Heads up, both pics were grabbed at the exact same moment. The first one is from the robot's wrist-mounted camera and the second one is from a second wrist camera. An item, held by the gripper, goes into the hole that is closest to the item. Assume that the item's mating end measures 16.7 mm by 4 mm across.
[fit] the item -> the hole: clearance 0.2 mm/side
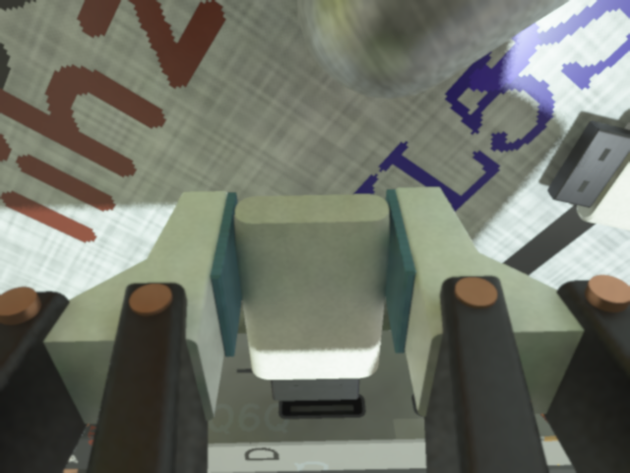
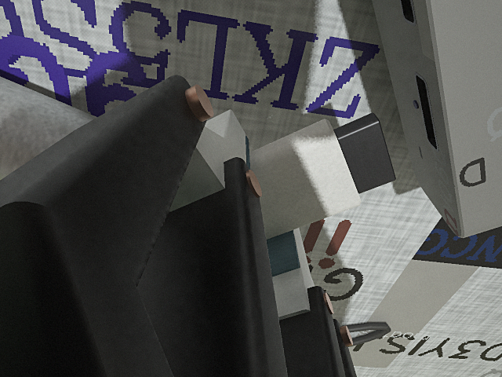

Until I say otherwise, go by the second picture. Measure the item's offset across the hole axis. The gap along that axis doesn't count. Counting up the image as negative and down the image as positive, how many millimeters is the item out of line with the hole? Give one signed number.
+3 mm
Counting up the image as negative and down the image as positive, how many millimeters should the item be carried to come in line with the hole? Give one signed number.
-3 mm
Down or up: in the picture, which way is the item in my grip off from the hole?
down
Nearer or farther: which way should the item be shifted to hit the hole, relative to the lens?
Farther
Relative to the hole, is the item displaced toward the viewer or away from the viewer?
Toward the viewer
